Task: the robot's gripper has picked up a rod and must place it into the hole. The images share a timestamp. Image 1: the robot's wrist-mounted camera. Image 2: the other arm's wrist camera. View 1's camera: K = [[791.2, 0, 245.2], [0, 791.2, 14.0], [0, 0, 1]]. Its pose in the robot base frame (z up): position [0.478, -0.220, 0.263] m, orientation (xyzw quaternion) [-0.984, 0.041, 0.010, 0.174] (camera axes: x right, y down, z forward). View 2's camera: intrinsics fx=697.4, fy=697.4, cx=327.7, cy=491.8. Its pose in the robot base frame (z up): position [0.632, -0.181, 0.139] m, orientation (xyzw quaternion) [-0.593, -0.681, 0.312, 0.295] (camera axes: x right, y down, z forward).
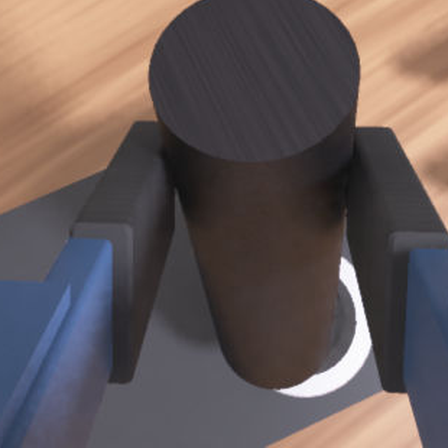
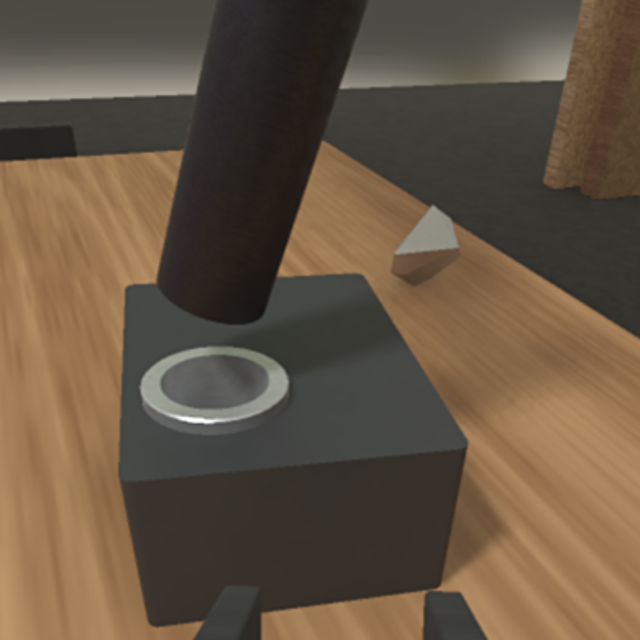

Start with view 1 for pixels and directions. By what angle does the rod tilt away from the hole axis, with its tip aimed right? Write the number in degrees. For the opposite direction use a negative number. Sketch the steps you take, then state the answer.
Tip at (275,327)
50 mm back along its center line: (267,239)
If it were straight, that would be at (275,336)
The difference has a component of 6.6 px left
At about 5.81 px/mm, that's 6.6 / 5.81 = 1.1 mm
Its tail end leans asin(1.1 / 50) = 1° that way, so its tip points right
Answer: +1
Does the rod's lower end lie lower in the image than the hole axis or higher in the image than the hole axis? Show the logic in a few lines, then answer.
Tip at (275,327), hole at (302,317)
Gap along the axis ≈ 19.5 mm
Pushed straight in, it lands at (275,325)
Its miss has a component of 7.3 px down in the image
Scale that way ≈ 4.29 px/mm
Offset = 7.3 / 4.29 = 1.7 mm
Answer: lower
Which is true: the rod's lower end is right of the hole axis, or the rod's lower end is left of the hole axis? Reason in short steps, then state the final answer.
Tip at (275,327), hole at (302,317)
Gap along the axis ≈ 19.5 mm
Pushed straight in, it lands at (275,325)
Its miss has a component of 27.9 px left
Scale that way ≈ 4.0 px/mm
Offset = 27.9 / 4.0 = 7.0 mm
Answer: left
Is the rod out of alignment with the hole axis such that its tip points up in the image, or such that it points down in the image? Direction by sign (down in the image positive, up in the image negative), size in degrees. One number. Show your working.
Tip at (275,327)
50 mm back along its center line: (267,239)
If it were straight, that would be at (275,336)
The difference has a component of 97.1 px up in the image
At about 6.14 px/mm, that's 97.1 / 6.14 = 15.8 mm
Its tail end leans asin(15.8 / 50) = 18° that way, so its tip points down in the image
Answer: +18
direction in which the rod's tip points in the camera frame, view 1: [0.05, 0.62, 0.78]
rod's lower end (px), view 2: (212,293)
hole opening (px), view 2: (215,380)
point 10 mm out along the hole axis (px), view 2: (212,343)
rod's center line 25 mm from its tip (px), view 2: (240,190)
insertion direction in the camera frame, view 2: [-0.03, 0.78, 0.63]
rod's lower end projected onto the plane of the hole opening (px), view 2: (217,366)
